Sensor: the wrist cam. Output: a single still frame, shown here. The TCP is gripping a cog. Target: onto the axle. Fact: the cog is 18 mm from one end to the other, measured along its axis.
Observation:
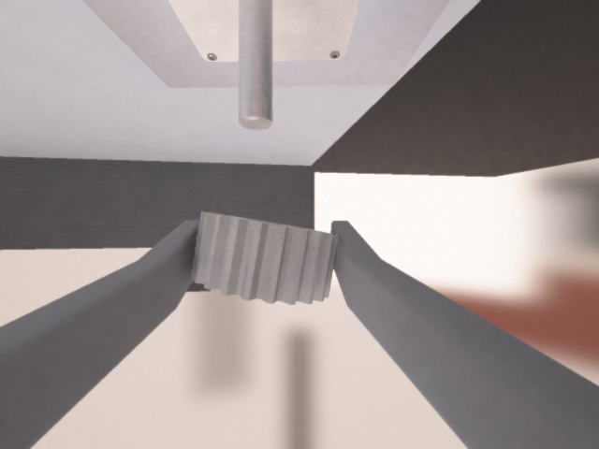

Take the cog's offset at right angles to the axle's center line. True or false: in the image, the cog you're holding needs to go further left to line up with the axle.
True

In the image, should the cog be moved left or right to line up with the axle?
Left

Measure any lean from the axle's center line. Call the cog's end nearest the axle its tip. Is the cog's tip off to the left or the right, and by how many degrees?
The right, 10°

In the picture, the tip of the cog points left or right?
right

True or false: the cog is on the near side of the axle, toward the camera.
False
